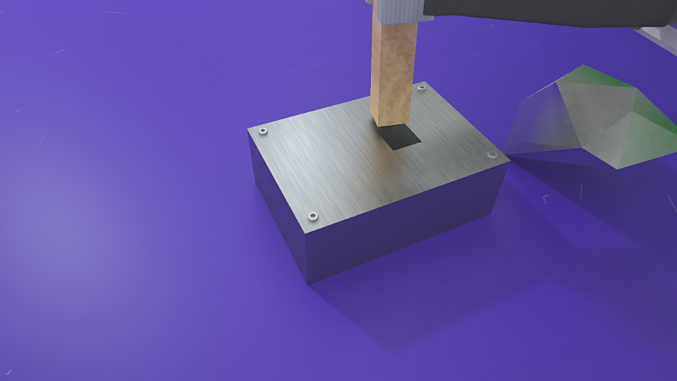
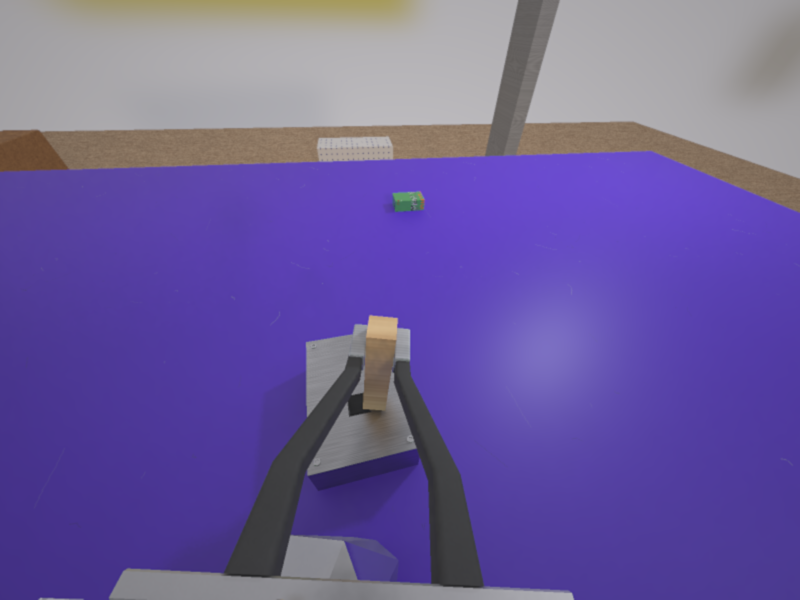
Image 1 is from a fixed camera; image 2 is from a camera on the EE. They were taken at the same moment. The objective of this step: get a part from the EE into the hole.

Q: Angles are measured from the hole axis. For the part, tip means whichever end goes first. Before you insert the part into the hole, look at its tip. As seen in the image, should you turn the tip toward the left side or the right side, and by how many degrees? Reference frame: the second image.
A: The right side, 5 degrees
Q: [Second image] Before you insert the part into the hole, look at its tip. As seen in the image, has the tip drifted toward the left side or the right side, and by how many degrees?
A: The left side, 5 degrees
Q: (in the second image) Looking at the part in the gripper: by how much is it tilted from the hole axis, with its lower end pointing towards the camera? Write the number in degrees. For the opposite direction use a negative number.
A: 0
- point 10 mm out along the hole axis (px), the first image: [401, 117]
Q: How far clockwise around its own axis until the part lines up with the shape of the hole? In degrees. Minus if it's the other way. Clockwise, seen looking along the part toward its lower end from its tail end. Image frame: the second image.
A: -15
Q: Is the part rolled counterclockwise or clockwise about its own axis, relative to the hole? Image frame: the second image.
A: clockwise
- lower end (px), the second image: [375, 399]
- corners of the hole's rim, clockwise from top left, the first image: [376, 131], [404, 123], [422, 141], [393, 150]
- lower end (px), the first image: [389, 116]
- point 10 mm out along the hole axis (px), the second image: [357, 396]
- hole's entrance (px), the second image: [358, 403]
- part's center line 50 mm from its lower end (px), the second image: [379, 352]
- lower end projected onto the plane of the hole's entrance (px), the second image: [375, 401]
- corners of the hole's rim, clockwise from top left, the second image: [346, 396], [368, 391], [371, 411], [348, 417]
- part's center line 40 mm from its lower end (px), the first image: [394, 28]
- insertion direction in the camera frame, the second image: [-0.02, 0.72, 0.70]
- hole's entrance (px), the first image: [399, 136]
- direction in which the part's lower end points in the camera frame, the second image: [-0.11, 0.73, 0.67]
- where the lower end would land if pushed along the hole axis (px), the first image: [388, 122]
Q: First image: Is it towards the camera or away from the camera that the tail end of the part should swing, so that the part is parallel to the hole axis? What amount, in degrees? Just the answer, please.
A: towards, 4°
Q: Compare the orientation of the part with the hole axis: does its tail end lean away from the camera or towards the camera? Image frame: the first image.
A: away
